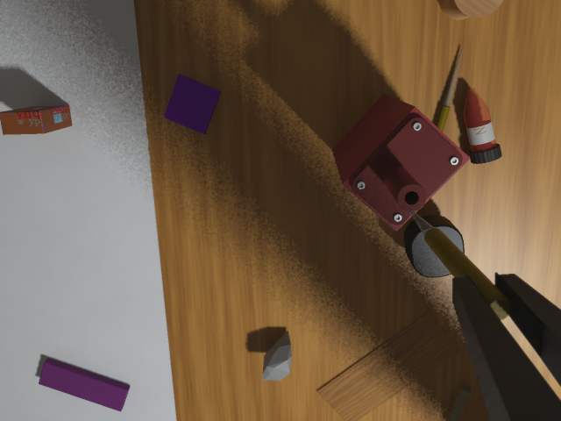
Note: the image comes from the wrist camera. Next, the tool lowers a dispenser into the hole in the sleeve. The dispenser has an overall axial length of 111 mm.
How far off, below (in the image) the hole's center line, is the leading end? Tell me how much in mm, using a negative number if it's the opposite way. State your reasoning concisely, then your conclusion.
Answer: Leading end at [409, 209], hole at [411, 198]
Gap along the axis ≈ 14.2 mm
Pushed straight in, it lands at [403, 201]
Its miss has a component of 3.2 px toward the bottom of the picture
Scale that way ≈ 1.93 px/mm
Offset = 3.2 / 1.93 = 1.7 mm
=> 1.7
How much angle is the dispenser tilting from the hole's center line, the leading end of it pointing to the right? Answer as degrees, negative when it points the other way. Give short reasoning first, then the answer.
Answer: Leading end at [409, 209]
50 mm back along its center line: [437, 240]
If it were straight, that would be at [435, 246]
The difference has a component of 1.5 px to the right
At about 2.67 px/mm, that's 1.5 / 2.67 = 0.6 mm
Its back end leans asin(0.6 / 50) = 1° that way, so its leading end points to the left
=> -1
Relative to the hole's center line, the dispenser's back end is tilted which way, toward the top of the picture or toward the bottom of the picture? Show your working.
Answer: Leading end at [409, 209]
50 mm back along its center line: [437, 240]
If it were straight, that would be at [435, 246]
The difference has a component of 5.6 px toward the top of the picture
At about 2.49 px/mm, that's 5.6 / 2.49 = 2.2 mm
Its back end leans asin(2.2 / 50) = 3° that way, so its leading end points toward the bottom of the picture
=> Up
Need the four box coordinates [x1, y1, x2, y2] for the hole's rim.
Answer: [404, 191, 418, 204]
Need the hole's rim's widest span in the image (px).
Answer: 14
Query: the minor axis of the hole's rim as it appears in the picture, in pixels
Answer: 13
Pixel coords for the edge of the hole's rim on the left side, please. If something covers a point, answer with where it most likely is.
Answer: [404, 197]
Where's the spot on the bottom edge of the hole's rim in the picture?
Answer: [411, 204]
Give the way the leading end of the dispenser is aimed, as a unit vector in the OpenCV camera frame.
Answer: [0.04, -0.24, 0.97]
